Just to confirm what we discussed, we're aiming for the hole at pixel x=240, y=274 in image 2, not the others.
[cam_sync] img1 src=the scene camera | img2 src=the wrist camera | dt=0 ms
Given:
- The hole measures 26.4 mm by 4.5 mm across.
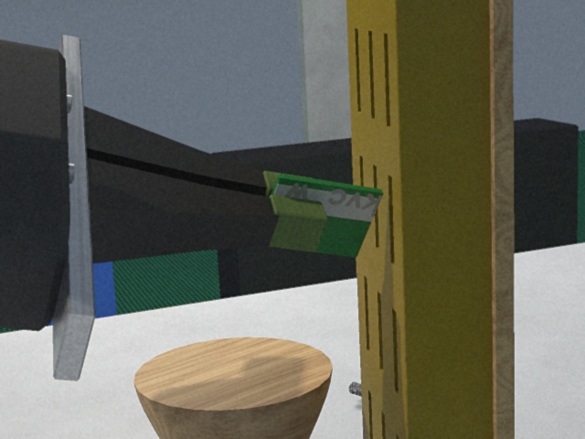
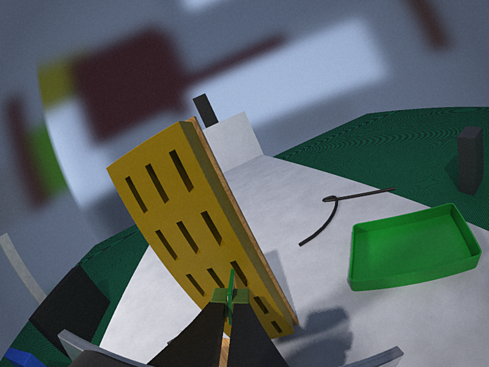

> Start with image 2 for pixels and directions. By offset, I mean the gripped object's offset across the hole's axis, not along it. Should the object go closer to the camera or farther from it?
Closer
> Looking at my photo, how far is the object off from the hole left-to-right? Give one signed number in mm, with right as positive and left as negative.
-4.9 mm
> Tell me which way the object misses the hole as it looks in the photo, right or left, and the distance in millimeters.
Left, 4.9 millimeters
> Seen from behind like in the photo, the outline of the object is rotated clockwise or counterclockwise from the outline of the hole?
clockwise
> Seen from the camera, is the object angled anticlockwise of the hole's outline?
No
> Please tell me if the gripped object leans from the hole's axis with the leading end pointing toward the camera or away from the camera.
Away
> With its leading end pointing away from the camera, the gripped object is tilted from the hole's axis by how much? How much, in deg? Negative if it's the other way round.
16.0
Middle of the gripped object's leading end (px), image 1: (369, 223)
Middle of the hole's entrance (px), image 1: (391, 220)
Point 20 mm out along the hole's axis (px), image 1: (323, 226)
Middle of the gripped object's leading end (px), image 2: (233, 283)
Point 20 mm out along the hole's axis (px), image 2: (239, 295)
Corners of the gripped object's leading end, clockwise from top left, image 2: (231, 268), (234, 268), (234, 297), (231, 297)
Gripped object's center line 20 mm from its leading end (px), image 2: (231, 298)
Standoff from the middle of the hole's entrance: 5.0 mm
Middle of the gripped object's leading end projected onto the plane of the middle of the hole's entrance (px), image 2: (233, 278)
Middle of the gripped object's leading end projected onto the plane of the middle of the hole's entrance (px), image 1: (385, 222)
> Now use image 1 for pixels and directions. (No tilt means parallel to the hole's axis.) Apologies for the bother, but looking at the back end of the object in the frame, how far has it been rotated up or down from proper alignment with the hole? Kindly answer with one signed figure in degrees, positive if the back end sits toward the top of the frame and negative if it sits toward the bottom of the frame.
+12.0°
